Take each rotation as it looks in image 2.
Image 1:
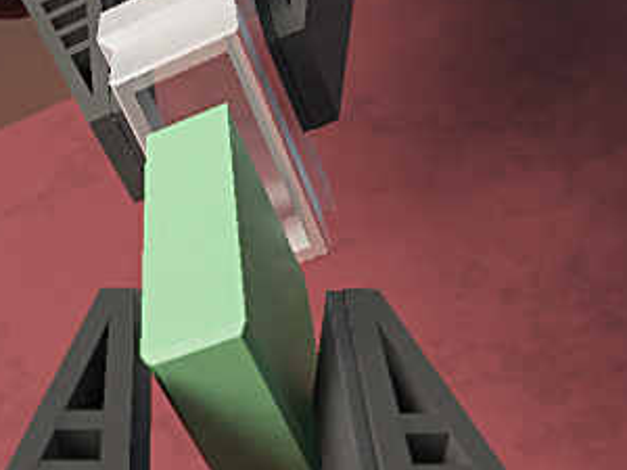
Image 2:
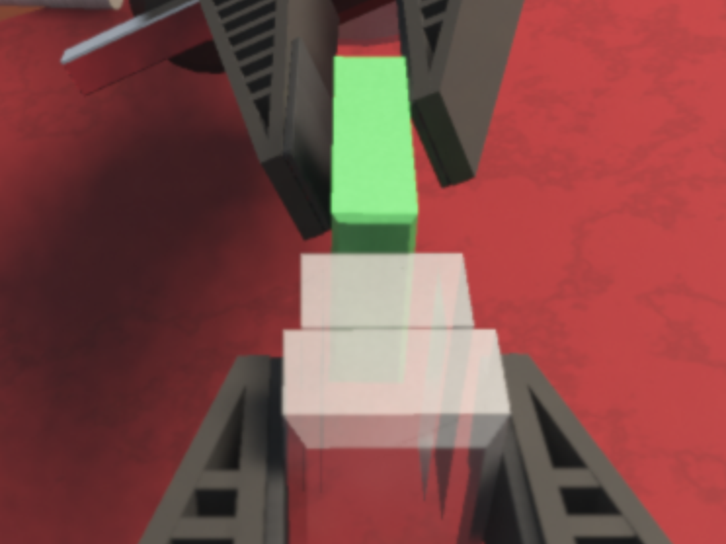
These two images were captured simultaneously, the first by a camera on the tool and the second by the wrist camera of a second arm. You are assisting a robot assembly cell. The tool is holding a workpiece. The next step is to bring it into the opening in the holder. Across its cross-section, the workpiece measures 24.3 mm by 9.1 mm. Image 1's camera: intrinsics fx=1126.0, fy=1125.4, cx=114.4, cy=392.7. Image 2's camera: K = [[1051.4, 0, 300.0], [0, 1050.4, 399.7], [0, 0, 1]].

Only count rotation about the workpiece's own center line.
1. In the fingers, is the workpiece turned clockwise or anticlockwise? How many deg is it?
Clockwise, 25°
